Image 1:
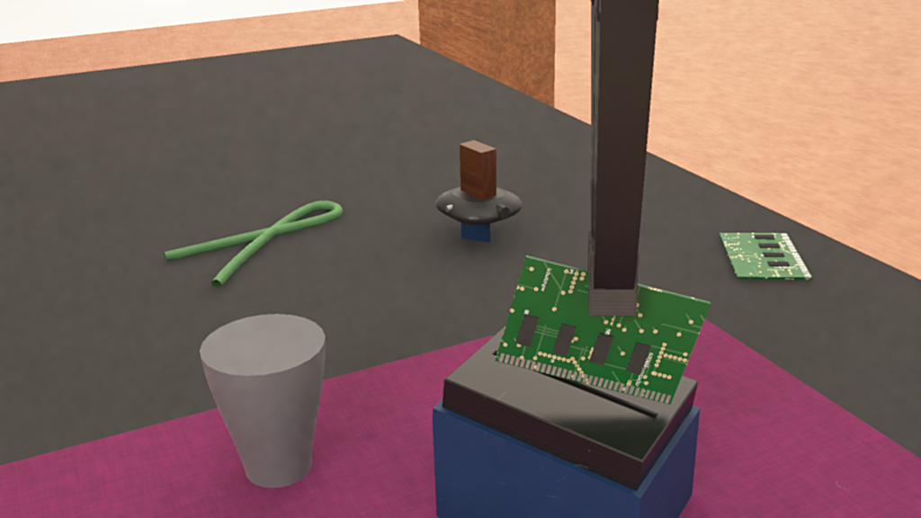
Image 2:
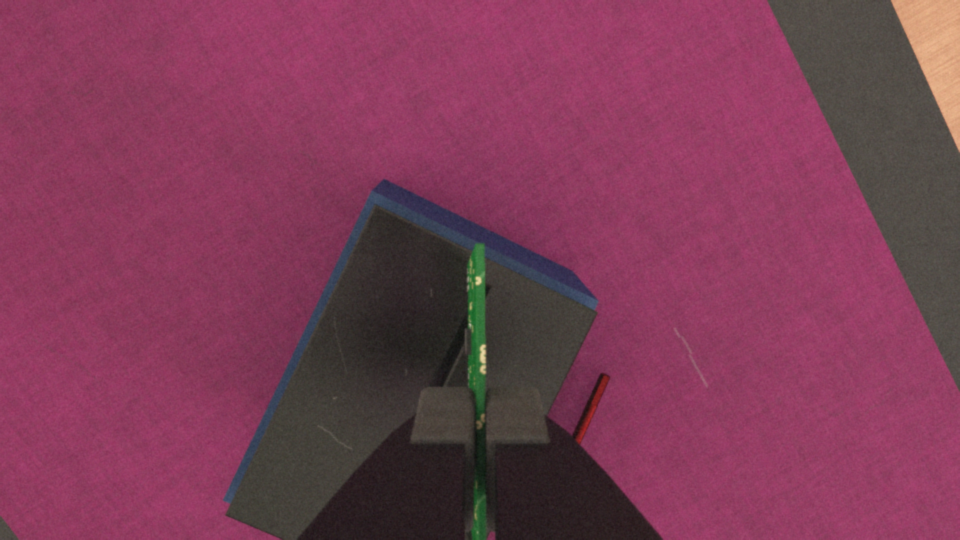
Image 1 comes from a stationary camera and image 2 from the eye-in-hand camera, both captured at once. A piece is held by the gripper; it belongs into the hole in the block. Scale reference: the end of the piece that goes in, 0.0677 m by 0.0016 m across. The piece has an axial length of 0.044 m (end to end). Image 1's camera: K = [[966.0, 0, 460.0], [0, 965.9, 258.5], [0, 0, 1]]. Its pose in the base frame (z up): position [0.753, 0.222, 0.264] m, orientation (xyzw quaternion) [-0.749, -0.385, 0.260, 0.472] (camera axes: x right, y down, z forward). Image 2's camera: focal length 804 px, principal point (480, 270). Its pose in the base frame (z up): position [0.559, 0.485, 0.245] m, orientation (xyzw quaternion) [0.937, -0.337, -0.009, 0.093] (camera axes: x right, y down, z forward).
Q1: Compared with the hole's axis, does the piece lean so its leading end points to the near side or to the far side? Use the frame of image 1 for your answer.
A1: Near side
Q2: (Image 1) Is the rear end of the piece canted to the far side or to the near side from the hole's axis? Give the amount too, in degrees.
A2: Far side, 4°
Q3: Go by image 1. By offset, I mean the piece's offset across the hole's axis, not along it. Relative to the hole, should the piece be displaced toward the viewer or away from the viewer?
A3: Away from the viewer
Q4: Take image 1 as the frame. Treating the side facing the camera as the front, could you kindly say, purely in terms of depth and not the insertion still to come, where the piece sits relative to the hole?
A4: In front of it
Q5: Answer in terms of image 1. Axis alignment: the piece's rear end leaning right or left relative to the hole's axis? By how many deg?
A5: Right, 9°
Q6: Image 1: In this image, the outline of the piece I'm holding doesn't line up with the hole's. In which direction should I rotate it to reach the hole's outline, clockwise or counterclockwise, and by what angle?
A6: Clockwise, 26°.
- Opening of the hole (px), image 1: (571, 382)
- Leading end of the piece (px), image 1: (582, 382)
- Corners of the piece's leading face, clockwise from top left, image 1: (498, 359), (666, 401), (667, 404), (498, 362)
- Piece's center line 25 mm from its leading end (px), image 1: (602, 325)
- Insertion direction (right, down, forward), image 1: [-0.07, 0.88, 0.47]
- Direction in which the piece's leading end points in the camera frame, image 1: [-0.23, 0.87, 0.43]
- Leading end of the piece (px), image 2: (471, 411)
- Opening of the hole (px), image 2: (423, 415)
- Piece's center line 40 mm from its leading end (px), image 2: (480, 432)
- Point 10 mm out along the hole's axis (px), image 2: (424, 426)
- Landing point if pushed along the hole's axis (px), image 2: (468, 402)
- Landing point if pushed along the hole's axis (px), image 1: (579, 400)
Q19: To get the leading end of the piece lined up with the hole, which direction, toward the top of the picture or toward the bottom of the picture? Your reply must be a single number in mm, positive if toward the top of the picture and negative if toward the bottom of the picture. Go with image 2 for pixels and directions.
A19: -2.8
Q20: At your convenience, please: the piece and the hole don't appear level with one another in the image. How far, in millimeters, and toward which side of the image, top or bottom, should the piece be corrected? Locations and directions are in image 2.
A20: Toward the bottom, 2.8 mm
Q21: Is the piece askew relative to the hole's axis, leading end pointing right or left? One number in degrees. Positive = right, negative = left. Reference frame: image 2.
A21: 3
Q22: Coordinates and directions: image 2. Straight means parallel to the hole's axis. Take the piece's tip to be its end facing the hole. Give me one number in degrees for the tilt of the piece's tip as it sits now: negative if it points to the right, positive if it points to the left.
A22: -3°
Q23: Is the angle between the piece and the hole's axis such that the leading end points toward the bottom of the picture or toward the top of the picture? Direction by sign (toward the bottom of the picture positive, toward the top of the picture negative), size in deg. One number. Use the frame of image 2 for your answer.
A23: 9
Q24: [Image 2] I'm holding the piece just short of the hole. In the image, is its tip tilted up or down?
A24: Down
